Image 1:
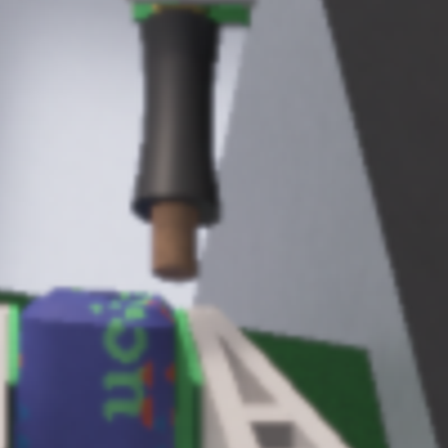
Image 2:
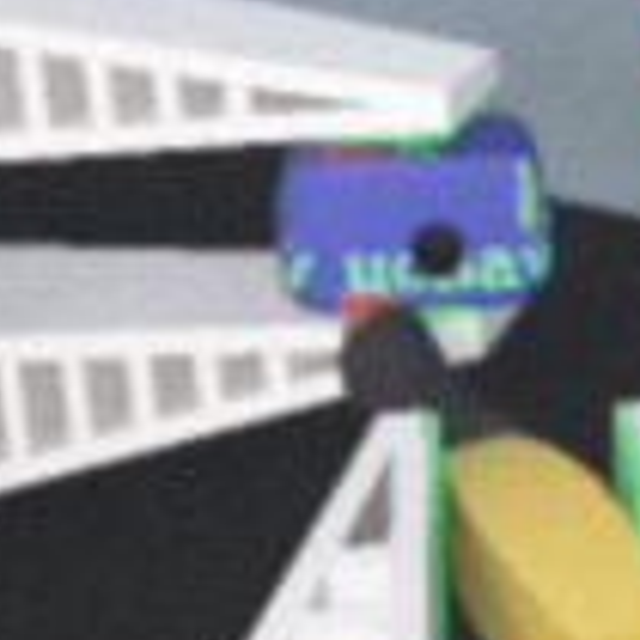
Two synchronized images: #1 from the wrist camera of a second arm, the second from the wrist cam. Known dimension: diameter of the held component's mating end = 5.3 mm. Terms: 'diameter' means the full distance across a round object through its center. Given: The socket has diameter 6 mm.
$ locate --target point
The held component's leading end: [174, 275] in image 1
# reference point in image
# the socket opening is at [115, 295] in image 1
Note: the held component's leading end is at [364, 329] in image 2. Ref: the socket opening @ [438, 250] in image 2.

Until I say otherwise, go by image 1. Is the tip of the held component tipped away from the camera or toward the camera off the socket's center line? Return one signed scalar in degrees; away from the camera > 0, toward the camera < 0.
-21

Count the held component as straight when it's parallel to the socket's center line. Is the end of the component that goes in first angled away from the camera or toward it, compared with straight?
toward

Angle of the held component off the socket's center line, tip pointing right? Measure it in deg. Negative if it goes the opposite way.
-2

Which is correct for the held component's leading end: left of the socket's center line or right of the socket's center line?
Right

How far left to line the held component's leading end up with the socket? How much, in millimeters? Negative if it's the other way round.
6.3

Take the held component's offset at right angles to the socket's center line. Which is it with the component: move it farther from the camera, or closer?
Move it farther from the camera, 7.9 mm.

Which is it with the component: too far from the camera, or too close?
Too close to the camera, 7.9 mm.

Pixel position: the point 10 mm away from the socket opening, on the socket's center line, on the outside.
[117, 198]

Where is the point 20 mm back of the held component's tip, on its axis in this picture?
[178, 95]

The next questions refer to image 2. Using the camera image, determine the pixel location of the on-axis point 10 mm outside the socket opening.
[440, 293]

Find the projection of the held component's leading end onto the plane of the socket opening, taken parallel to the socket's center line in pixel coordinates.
[365, 317]

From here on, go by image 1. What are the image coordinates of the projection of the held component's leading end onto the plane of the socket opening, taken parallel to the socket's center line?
[174, 304]

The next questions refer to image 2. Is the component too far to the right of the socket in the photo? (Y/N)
N

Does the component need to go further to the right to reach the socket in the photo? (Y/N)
Y
